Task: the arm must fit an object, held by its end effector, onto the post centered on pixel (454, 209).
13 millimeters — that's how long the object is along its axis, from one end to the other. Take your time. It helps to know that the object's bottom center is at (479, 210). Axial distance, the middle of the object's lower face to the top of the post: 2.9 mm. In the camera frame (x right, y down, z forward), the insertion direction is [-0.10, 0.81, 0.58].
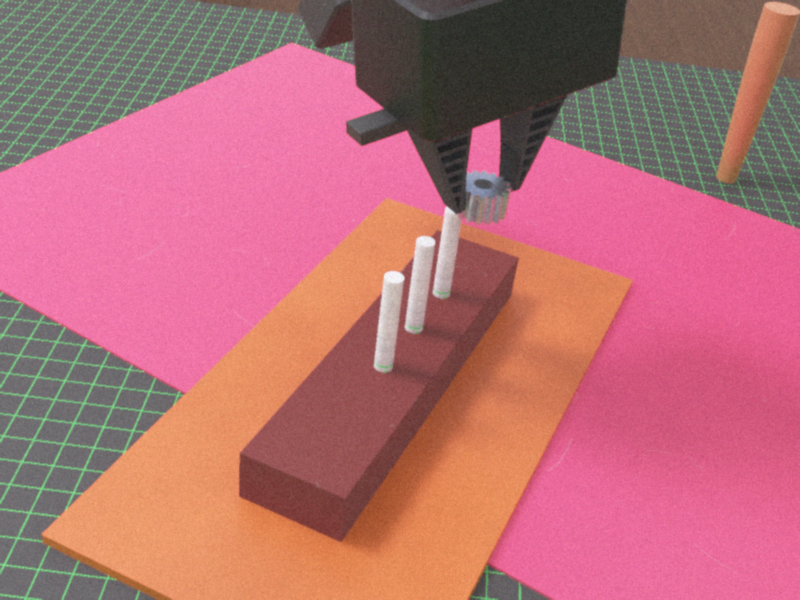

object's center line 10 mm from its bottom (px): (482, 189)
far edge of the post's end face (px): (455, 204)
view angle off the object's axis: 60 degrees
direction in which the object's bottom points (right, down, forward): [-0.10, 0.81, 0.58]
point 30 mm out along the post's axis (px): (464, 146)
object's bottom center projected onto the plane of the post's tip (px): (478, 216)

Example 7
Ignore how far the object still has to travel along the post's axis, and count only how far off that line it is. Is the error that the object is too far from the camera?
No

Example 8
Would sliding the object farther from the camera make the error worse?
No

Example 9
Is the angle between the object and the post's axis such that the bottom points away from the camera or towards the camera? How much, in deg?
0 degrees
